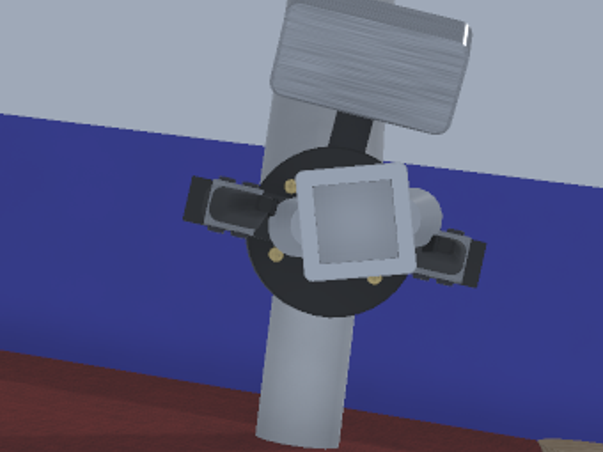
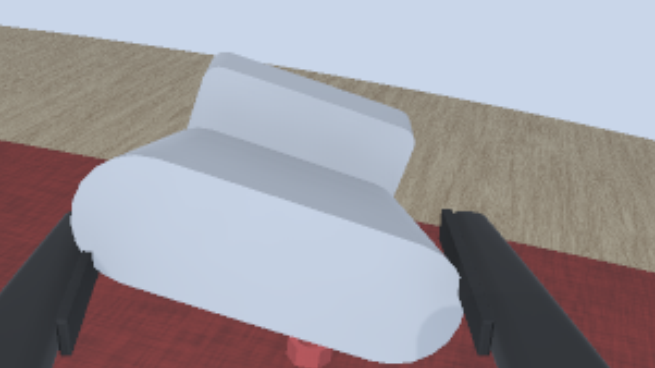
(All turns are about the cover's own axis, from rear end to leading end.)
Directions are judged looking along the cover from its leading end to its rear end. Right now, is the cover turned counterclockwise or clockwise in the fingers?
Counterclockwise

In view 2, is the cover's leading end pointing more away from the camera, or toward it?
Away

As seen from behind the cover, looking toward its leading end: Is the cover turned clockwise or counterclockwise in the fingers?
Clockwise
